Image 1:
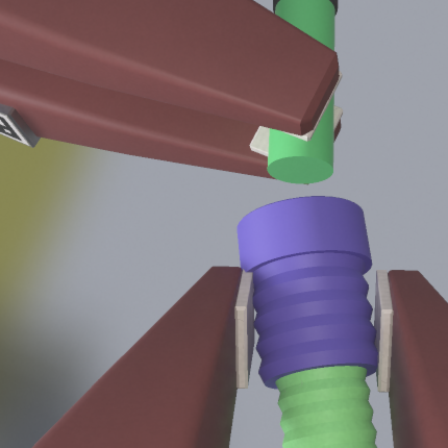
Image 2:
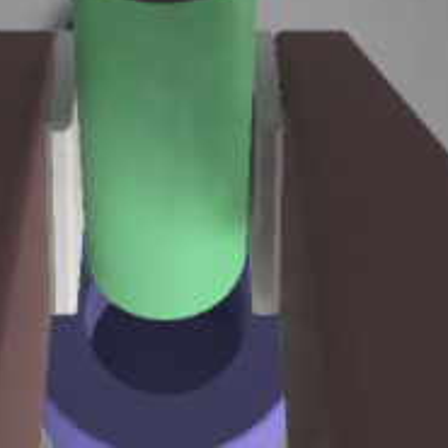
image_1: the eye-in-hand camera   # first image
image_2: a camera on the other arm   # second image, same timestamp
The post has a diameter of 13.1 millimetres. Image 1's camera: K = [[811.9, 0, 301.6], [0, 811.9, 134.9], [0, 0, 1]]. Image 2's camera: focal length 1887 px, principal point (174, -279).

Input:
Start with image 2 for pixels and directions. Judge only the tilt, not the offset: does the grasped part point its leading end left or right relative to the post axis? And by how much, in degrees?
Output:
Right, 0.3°
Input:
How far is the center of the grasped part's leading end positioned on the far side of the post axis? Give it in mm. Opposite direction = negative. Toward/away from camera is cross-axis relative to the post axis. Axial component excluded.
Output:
0
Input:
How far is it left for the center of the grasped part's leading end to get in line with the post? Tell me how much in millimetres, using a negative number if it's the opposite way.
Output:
0
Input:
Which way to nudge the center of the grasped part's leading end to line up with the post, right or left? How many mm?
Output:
0 mm
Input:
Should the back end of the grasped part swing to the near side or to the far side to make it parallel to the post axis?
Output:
Near side
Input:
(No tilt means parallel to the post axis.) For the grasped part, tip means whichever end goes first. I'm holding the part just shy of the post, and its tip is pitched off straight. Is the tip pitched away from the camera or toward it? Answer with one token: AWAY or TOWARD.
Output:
TOWARD
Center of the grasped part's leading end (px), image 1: (300, 221)
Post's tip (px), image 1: (300, 170)
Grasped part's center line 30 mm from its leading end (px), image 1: (321, 380)
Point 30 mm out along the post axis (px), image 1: (296, 321)
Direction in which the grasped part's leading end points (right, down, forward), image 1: [-0.13, -0.88, 0.45]
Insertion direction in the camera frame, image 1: [0.03, -0.89, 0.46]
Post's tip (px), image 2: (165, 247)
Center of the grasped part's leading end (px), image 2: (165, 314)
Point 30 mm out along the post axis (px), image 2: (166, 430)
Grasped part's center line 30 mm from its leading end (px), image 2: (164, 436)
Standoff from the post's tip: 11 mm
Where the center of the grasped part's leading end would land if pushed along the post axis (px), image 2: (165, 244)
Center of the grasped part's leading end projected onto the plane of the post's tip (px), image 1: (301, 170)
